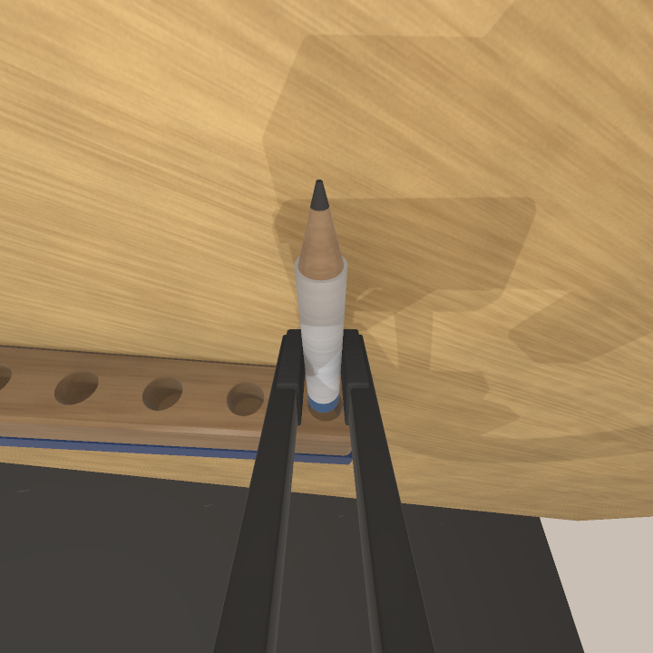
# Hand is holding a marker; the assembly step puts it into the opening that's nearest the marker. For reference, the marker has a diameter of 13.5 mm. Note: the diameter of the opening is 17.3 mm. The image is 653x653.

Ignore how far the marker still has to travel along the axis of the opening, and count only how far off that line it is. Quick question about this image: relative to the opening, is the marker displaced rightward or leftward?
It's displaced leftward.
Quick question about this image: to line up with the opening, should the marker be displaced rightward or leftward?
It should be displaced rightward.
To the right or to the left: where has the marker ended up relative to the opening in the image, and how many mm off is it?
To the left, 1.3 mm
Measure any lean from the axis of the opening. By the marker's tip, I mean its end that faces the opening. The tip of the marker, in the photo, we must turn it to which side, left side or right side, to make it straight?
left
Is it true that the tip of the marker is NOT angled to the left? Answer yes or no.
yes
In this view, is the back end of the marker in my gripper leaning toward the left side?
Yes
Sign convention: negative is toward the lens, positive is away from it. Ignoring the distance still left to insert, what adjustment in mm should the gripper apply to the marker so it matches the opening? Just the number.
3.4
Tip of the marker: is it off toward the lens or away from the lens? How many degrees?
Toward the lens, 2°
